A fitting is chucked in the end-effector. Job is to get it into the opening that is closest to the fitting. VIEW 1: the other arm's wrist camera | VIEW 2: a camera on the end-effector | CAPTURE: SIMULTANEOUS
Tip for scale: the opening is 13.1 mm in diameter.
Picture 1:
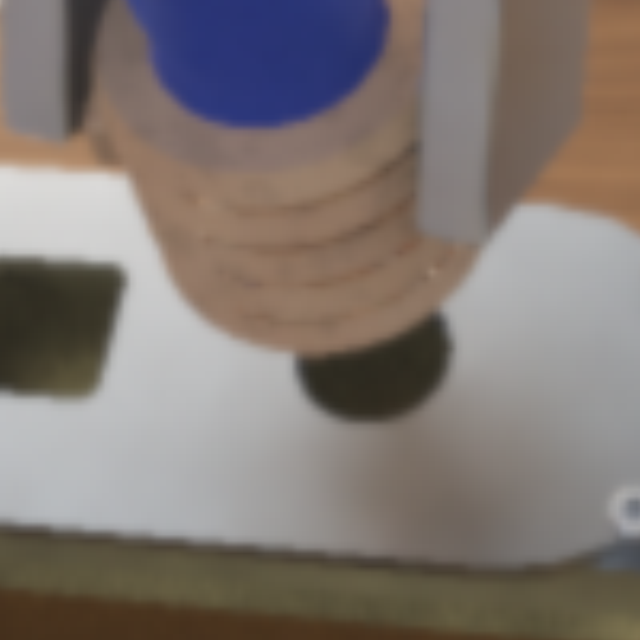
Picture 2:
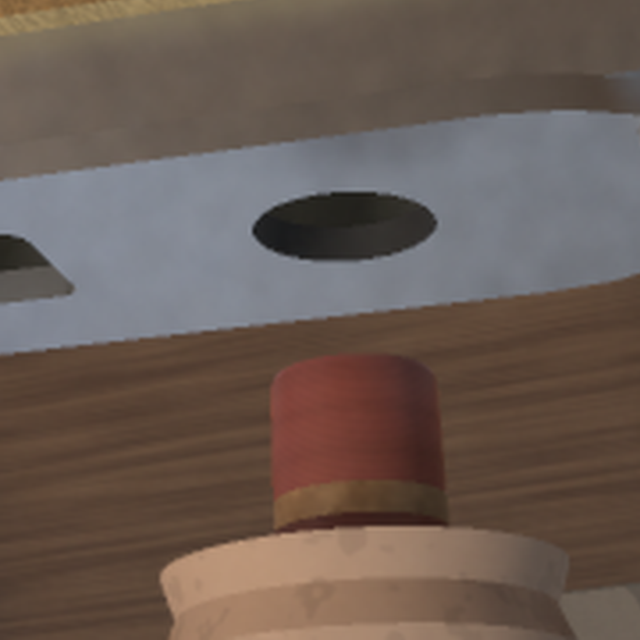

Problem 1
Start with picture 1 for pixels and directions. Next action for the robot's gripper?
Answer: It's lined up and straight, so guide it straight in.
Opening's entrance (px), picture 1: [373, 353]
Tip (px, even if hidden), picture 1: [352, 287]
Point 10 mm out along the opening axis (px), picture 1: [353, 291]
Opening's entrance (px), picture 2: [344, 228]
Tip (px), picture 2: [353, 378]
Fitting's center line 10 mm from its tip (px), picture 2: [362, 535]
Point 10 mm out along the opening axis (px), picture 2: [352, 368]
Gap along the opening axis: 10.7 mm
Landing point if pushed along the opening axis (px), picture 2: [344, 228]
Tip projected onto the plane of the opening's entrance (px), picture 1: [373, 353]
